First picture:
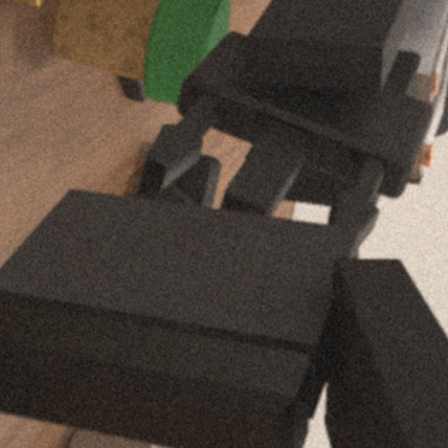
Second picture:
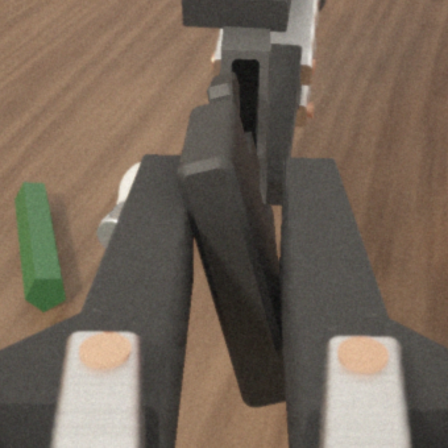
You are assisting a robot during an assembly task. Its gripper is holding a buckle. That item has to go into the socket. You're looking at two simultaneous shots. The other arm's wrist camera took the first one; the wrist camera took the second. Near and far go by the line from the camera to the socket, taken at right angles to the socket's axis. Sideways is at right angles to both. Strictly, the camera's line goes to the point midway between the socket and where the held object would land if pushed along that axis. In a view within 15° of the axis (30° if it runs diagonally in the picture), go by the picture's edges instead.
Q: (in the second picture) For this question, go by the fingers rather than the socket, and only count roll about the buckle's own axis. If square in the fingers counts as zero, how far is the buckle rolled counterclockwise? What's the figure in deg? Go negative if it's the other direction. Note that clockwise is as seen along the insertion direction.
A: 16
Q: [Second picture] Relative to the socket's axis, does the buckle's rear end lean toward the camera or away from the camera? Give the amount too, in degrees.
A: toward, 1 degree
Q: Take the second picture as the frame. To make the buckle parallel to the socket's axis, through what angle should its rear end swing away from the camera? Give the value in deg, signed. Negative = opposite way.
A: 1
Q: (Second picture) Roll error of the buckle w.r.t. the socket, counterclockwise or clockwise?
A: counterclockwise
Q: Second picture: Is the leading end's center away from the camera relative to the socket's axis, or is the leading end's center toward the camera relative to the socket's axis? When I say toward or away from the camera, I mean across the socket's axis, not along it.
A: toward
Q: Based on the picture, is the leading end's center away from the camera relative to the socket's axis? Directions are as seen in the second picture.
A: no
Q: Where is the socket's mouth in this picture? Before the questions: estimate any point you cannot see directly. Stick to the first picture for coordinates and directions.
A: (210, 238)
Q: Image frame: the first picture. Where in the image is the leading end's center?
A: (243, 212)
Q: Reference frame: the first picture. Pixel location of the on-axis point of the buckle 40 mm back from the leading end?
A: (313, 100)
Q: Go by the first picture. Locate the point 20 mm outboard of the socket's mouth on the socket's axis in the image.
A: (251, 171)
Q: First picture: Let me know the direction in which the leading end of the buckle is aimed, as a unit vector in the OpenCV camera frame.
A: [-0.36, 0.37, -0.86]
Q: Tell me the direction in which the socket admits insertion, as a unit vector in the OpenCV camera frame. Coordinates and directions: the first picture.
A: [-0.34, 0.38, -0.86]
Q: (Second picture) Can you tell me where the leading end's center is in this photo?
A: (244, 149)
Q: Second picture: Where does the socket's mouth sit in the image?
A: (243, 143)
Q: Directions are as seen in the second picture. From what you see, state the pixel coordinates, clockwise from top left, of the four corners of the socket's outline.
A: (231, 58), (260, 59), (255, 223), (228, 223)
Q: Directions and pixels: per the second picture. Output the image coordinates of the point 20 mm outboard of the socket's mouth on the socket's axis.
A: (242, 190)
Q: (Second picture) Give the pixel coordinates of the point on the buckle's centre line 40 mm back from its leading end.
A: (239, 260)
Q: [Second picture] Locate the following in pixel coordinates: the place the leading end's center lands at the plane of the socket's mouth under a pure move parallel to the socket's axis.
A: (244, 133)
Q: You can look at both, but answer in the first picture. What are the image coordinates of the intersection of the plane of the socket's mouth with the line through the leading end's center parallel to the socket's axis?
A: (226, 240)
